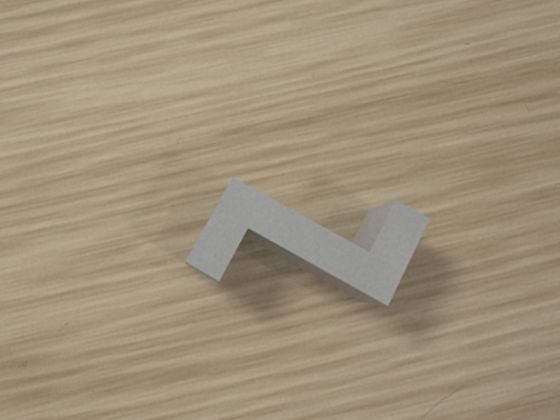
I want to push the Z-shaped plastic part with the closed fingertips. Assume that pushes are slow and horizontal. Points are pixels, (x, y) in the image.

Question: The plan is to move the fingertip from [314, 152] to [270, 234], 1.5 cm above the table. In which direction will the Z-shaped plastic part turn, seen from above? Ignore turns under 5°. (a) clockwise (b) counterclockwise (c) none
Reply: b
